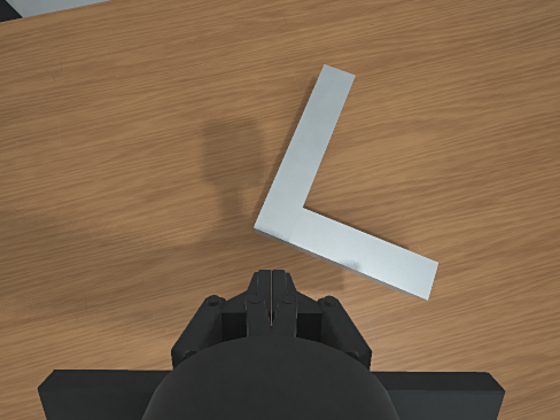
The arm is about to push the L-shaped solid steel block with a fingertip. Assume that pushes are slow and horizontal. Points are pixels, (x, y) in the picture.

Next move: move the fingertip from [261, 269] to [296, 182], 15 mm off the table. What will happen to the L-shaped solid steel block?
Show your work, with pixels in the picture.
In the picture, it goes mostly up.
The center of mass is at [324, 194].
The push's line passes left of the center of mass.
Pushing up, left of the center of mass, turns it clockwise.
Answer: It slides, and turns clockwise by about 20° (seen from above).
